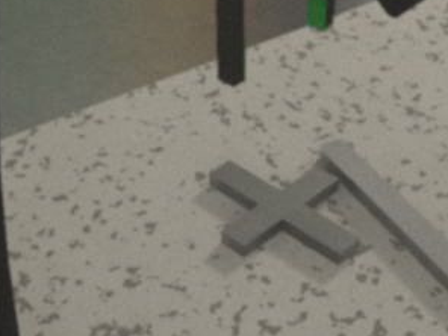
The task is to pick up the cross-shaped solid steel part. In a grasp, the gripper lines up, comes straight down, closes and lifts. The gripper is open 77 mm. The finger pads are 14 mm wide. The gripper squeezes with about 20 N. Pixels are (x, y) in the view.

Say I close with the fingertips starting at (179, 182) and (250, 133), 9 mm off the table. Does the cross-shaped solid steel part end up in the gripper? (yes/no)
no
